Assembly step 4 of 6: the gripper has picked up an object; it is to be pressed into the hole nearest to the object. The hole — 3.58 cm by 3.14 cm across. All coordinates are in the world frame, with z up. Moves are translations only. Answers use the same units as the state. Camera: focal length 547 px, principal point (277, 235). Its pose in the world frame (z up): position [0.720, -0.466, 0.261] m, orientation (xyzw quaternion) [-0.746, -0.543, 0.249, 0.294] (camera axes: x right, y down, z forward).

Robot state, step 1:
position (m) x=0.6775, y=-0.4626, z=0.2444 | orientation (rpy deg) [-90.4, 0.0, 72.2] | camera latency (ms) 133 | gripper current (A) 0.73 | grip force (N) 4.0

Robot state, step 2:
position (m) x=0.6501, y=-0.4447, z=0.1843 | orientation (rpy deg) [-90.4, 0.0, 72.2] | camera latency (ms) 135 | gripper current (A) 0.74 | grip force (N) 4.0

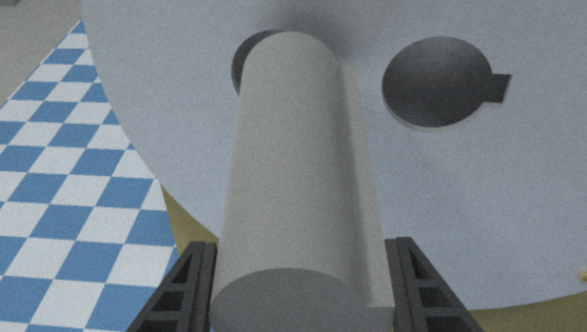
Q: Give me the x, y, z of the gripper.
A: x=0.6501, y=-0.4447, z=0.1843

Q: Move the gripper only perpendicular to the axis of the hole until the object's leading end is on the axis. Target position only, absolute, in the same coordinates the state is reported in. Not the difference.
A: x=0.6476, y=-0.4493, z=0.1783
